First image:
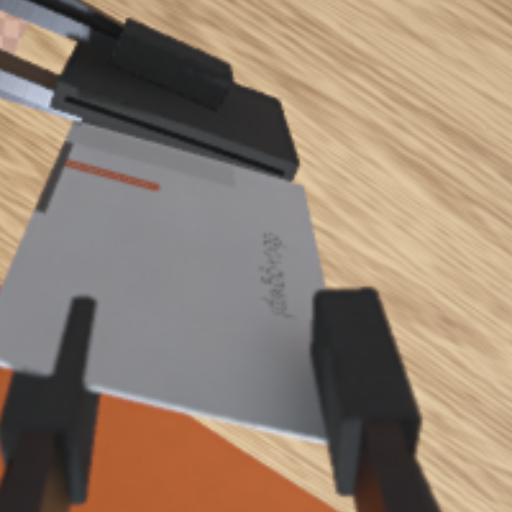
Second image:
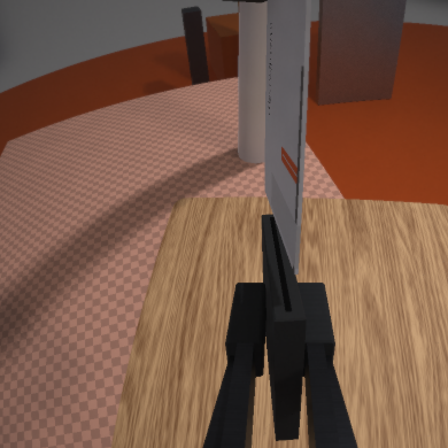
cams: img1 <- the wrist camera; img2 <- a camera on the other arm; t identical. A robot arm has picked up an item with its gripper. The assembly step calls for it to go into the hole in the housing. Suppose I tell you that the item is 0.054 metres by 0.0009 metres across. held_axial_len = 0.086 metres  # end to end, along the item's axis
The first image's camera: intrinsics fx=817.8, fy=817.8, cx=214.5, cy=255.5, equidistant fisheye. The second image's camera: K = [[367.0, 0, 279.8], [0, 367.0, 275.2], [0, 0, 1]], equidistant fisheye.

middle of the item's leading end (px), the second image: (277, 223)
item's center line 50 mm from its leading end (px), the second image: (282, 42)
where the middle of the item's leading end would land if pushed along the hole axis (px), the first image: (189, 141)
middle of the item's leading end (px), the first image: (189, 154)
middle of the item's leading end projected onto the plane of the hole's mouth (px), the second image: (277, 248)
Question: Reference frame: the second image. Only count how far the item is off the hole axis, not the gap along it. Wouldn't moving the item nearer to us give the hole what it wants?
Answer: Yes
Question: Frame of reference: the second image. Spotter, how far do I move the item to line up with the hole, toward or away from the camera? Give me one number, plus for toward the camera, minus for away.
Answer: +3.4 mm
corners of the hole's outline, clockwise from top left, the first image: (68, 96), (282, 170), (279, 175), (66, 102)
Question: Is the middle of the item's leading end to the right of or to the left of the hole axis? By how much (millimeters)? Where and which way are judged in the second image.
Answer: left, 0.2 mm
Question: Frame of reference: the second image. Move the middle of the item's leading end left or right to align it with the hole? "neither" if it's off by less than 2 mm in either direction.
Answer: neither
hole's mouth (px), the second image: (278, 253)
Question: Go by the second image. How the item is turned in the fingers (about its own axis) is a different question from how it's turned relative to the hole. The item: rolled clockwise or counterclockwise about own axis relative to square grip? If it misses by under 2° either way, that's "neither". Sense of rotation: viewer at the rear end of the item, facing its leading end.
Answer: clockwise
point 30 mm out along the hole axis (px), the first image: (174, 190)
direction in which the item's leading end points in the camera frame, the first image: [0.00, -0.50, 0.87]
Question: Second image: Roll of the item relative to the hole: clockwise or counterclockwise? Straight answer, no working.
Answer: counterclockwise
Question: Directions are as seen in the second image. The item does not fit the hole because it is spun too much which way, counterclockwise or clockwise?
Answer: counterclockwise
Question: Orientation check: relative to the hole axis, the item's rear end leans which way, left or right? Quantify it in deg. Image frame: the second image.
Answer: right, 1°
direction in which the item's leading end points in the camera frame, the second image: [-0.02, 0.83, 0.55]
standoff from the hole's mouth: 8.2 mm
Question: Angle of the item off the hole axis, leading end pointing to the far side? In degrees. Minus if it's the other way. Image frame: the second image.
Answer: 1
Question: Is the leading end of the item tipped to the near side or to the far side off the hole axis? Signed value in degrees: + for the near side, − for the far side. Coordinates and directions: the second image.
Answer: -1
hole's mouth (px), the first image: (176, 136)
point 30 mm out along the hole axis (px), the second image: (278, 151)
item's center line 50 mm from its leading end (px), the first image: (181, 268)
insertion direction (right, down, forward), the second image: [0.00, 0.85, 0.53]
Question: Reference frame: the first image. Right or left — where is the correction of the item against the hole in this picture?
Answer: Left
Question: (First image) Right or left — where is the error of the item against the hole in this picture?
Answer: Right
